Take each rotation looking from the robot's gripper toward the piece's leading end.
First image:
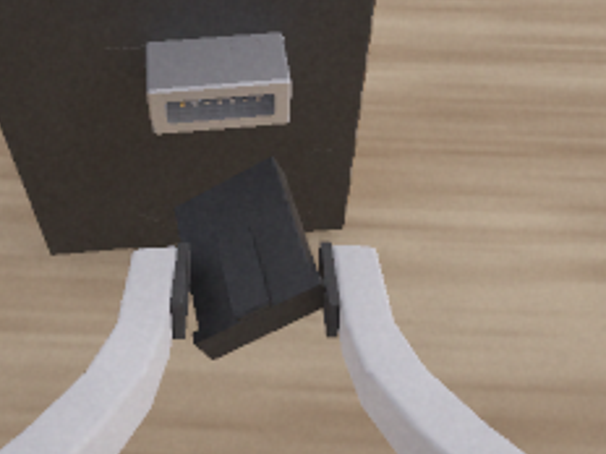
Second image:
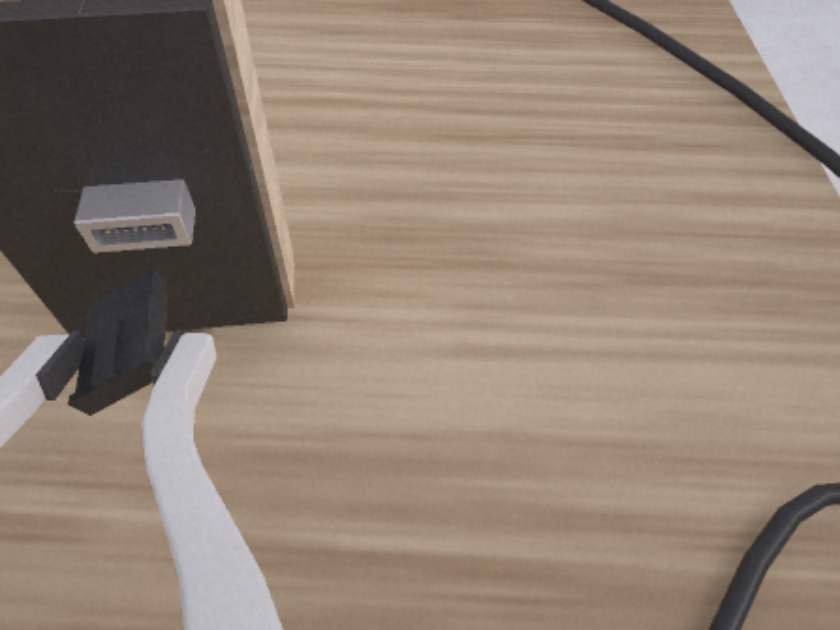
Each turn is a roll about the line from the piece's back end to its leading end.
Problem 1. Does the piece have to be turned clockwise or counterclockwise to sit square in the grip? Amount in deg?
clockwise, 26.7 degrees
